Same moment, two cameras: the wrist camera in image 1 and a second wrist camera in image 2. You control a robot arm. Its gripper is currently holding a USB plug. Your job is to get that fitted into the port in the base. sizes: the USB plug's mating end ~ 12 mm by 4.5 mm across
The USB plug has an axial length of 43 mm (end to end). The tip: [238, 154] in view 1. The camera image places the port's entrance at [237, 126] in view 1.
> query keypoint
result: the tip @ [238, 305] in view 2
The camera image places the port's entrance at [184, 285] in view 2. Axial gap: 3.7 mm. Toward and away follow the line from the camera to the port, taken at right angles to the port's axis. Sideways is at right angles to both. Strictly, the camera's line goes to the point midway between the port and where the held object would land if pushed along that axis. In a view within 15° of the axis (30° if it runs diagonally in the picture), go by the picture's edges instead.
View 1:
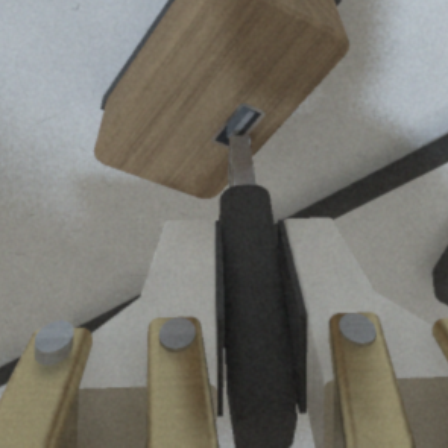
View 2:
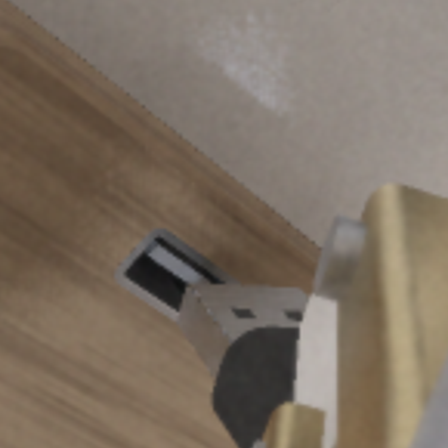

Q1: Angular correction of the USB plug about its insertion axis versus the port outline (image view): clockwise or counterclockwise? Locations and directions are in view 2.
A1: clockwise

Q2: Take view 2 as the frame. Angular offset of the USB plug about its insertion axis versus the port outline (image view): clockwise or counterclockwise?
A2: counterclockwise

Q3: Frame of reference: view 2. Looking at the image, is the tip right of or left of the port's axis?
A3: Right

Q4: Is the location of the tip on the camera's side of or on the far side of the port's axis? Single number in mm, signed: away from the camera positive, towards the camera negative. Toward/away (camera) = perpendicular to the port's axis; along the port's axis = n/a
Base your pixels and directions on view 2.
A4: 2.8

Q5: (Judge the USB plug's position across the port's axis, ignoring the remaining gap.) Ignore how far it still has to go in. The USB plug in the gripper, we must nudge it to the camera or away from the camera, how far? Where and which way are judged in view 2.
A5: To the camera, 2.8 mm.
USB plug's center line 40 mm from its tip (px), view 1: [262, 401]
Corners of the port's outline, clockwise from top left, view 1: [243, 105], [262, 113], [232, 147], [213, 140]
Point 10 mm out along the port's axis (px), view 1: [239, 168]
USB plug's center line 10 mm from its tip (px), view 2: [282, 361]
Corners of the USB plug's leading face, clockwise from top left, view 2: [186, 281], [301, 287], [288, 327], [174, 323]
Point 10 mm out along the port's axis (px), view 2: [224, 343]
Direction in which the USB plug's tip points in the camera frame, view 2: [-0.45, -0.59, 0.67]
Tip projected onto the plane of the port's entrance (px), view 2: [224, 284]
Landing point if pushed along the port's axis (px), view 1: [237, 139]
